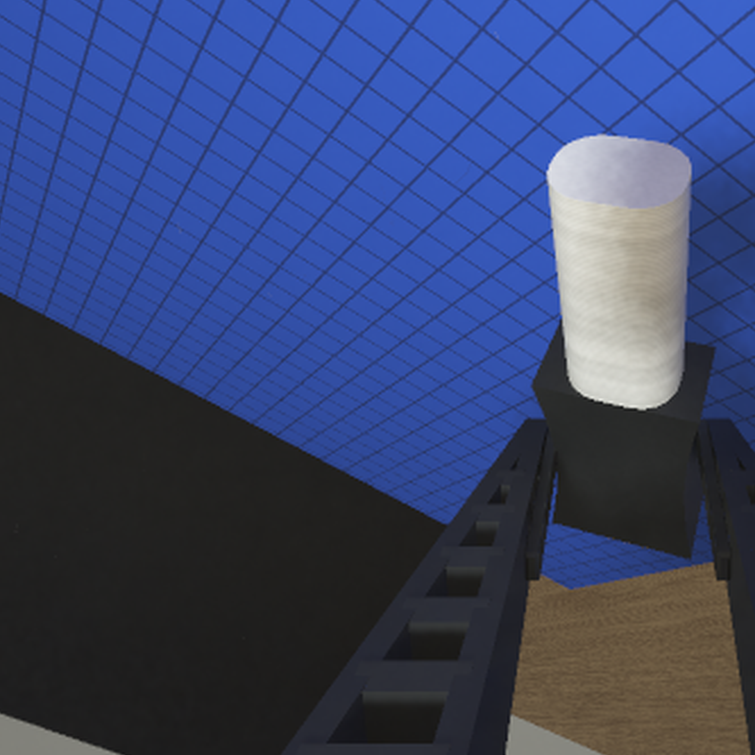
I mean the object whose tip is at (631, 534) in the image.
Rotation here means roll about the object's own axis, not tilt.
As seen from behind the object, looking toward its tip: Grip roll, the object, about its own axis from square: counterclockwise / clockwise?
Clockwise
